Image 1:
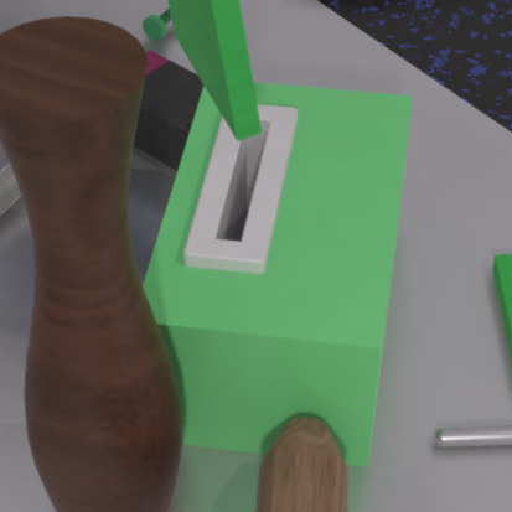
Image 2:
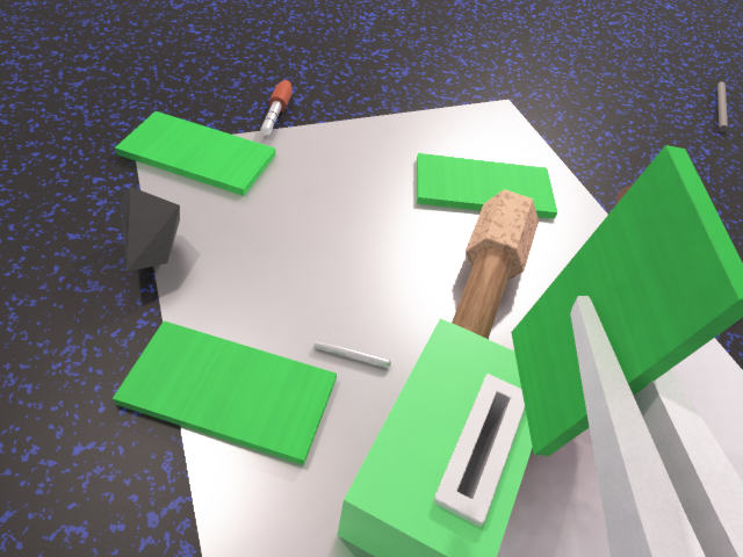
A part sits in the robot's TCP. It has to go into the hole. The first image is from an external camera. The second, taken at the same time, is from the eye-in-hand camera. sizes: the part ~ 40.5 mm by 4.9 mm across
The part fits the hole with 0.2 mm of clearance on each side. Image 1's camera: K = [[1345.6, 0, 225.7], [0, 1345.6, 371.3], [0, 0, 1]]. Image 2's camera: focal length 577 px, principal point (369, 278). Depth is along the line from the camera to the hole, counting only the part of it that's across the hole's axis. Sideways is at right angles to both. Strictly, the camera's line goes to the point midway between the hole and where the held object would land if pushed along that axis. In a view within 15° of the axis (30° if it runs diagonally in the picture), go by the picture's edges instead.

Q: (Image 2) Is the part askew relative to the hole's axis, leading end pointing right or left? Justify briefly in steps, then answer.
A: Leading end at (528, 390)
50 mm back along its center line: (621, 300)
If it were straight, that would be at (593, 286)
The difference has a component of 31.8 px right
At about 4.46 px/mm, that's 31.8 / 4.46 = 7.1 mm
Its top leans asin(7.1 / 50) = 8° that way, so its leading end points left
Final answer: left
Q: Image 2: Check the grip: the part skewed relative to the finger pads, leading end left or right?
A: left
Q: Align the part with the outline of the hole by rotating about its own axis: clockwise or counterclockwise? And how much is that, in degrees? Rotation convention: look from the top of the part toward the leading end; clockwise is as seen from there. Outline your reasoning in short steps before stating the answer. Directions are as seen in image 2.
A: Across its leading end, its midline runs from (517, 333) to (541, 455)
Matched to the hole, that would run from (545, 342) to (509, 445)
So it's rolled about 28° counterclockwise
Final answer: clockwise, 28 degrees
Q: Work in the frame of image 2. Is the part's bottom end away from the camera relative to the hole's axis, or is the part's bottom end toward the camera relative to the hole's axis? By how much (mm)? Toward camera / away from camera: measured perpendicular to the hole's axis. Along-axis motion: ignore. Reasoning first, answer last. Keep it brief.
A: Image 2: leading end at (528, 390), hole at (485, 441)
Image 1: leading end at (216, 83), hole at (244, 176)
Let g be the gap along the axis, d the offset away from image 2's camera, and s the offset to the right in image 2
s ≈ 3.1 mm
In image 2 it looks 20.2 mm out along the axis: 0.49 g + 0.87 d - 0.01 s = 20.2
In image 1 it looks 18.0 mm out along the axis: 0.78 g - 0.6 d + 0.2 s = 18.0
Solving: g = 28.0 mm, d = 7.5 mm
Final answer: away, 7.5 mm
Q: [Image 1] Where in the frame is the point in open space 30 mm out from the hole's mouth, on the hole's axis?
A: (243, 57)
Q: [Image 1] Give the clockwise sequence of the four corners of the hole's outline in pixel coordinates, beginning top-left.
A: (246, 117), (270, 119), (241, 240), (215, 237)
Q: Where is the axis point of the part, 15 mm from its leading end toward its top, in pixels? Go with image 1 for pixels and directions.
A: (203, 16)
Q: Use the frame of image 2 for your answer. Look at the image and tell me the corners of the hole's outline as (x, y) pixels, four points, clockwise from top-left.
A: (496, 391), (510, 397), (472, 499), (457, 491)
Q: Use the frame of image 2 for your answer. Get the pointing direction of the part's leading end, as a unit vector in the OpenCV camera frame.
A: [-0.23, 0.58, 0.78]
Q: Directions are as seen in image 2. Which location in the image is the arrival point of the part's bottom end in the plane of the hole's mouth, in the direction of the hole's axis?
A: (503, 431)
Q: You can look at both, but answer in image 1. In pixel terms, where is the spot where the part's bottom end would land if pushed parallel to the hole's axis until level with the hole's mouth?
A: (219, 194)
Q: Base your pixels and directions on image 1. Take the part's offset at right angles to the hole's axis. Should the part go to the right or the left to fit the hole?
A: It should go to the right.
